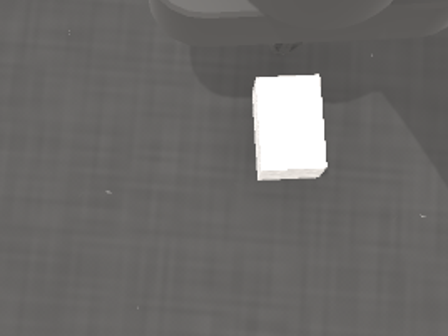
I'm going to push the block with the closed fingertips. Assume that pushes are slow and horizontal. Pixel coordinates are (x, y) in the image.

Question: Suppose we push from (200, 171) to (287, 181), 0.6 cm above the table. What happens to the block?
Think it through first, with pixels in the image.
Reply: In the image, it goes mostly right.
The center of mass is at (287, 128). Projected to the push's height, it's at (286, 132).
The push's line passes below the center of mass.
Pushing right, below the center of mass, turns it counterclockwise.
Answer: It slides, and turns counterclockwise by about 40° (seen from above).
